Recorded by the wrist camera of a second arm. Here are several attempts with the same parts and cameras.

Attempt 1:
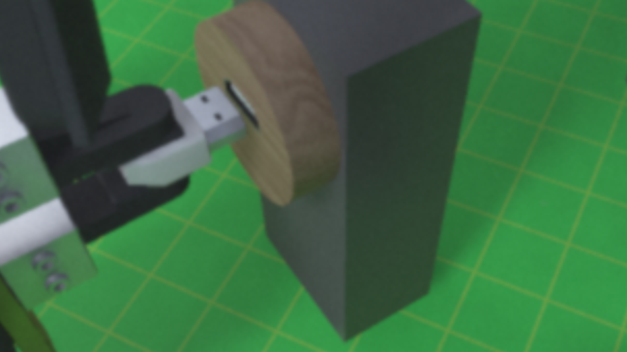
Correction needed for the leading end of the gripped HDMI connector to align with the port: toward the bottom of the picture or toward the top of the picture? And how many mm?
0.0 mm
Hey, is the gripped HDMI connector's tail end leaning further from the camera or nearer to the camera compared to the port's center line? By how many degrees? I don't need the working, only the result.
0.0°
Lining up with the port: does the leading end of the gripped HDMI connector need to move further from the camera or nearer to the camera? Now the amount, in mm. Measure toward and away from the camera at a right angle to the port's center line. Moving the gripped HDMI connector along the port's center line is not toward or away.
0.0 mm
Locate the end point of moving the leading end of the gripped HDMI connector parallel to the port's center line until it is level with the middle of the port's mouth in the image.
(241, 102)

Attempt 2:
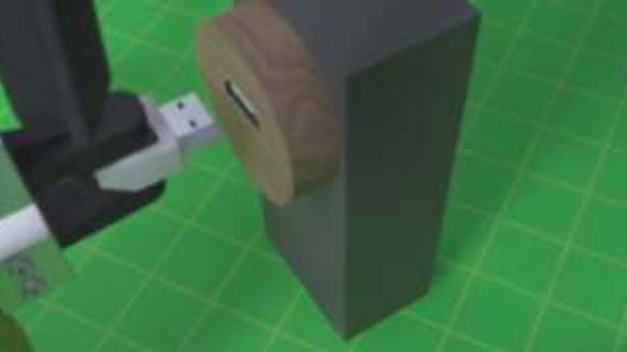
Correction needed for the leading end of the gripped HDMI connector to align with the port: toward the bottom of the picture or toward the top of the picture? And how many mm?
0.8 mm down
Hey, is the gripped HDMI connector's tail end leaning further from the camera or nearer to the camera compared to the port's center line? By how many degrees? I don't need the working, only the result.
1.4° further
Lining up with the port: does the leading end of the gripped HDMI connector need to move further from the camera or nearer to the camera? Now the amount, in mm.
2.6 mm nearer
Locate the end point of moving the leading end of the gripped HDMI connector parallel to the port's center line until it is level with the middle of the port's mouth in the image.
(236, 100)

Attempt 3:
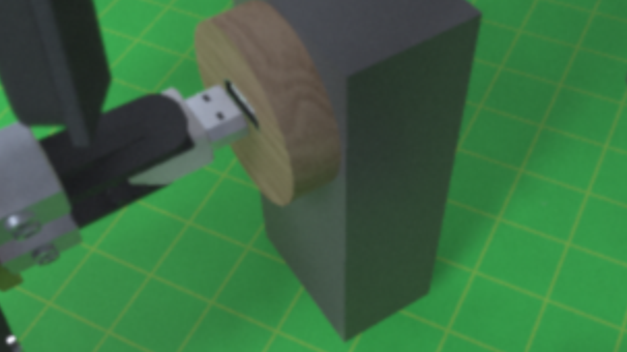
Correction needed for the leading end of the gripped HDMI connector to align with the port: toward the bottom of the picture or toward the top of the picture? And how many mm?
0.0 mm
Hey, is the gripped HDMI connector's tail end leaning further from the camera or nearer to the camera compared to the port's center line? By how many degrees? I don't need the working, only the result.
0.1° nearer
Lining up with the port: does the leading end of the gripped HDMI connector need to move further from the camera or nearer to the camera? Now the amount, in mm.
0.0 mm
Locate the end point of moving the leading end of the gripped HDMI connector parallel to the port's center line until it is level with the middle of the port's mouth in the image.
(241, 102)

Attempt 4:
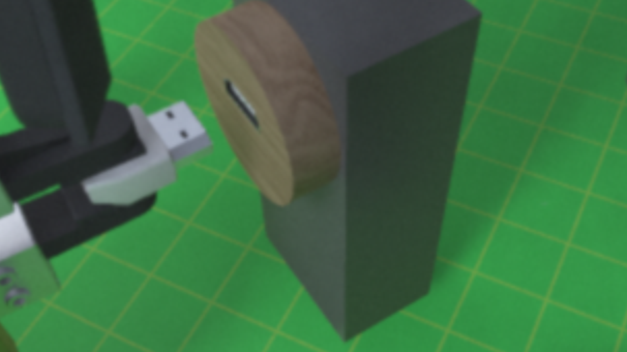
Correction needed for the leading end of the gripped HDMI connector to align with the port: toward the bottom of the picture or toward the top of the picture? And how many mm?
0.0 mm
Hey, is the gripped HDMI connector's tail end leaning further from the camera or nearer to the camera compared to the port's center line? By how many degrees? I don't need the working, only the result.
0.4° nearer
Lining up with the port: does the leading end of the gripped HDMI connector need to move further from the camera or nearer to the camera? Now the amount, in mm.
0.1 mm nearer
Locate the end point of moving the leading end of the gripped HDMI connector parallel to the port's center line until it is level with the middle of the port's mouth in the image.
(241, 102)

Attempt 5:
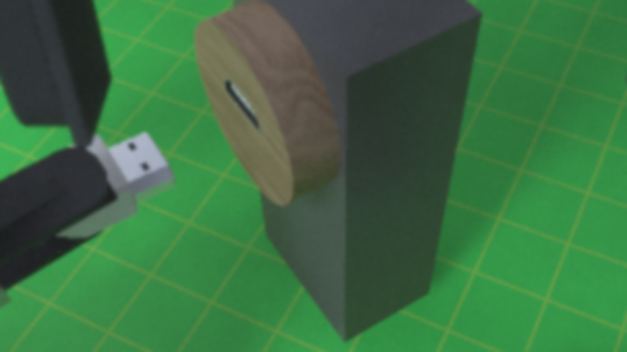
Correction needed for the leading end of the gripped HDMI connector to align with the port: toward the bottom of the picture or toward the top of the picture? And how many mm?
2.8 mm up
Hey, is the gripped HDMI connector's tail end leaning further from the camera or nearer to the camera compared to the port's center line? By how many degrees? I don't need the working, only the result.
1.7° nearer
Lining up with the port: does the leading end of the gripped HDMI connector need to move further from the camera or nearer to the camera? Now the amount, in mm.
2.4 mm further
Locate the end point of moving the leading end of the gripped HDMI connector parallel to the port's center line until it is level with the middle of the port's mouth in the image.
(249, 113)

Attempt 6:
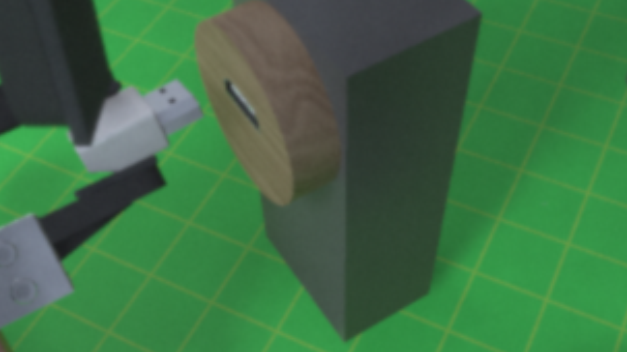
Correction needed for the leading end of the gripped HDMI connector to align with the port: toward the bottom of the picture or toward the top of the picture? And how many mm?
5.8 mm down
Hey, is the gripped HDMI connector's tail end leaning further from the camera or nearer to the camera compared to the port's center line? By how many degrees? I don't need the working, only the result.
3.6° further
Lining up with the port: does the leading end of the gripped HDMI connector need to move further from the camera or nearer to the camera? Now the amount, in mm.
5.5 mm nearer
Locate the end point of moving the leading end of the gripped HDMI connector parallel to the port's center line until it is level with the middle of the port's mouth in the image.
(223, 80)

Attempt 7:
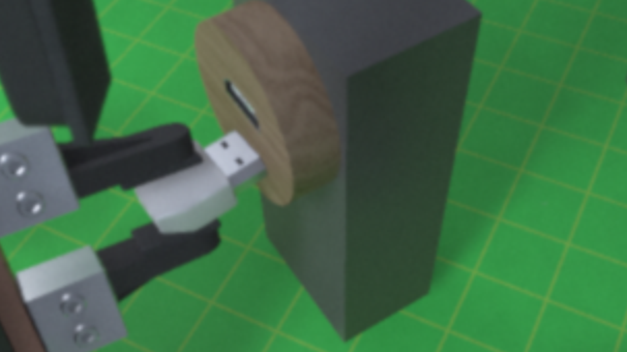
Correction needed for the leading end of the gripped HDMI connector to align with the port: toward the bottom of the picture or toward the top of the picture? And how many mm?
9.9 mm up
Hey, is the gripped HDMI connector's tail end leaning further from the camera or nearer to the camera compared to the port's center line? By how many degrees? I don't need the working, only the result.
1.2° further
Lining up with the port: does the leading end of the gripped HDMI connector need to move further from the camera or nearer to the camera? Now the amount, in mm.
7.4 mm nearer
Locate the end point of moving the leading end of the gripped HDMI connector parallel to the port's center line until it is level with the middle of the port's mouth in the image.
(252, 148)

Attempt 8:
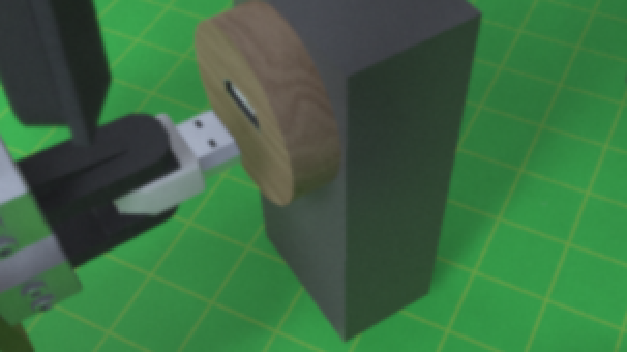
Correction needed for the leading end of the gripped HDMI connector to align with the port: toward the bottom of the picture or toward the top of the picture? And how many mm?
4.2 mm up
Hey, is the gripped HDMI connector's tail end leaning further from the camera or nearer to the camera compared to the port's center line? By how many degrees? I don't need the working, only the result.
0.0°
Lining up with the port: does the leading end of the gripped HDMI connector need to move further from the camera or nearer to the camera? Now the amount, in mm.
3.8 mm further
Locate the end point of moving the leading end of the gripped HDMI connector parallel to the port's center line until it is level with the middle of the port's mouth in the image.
(254, 118)
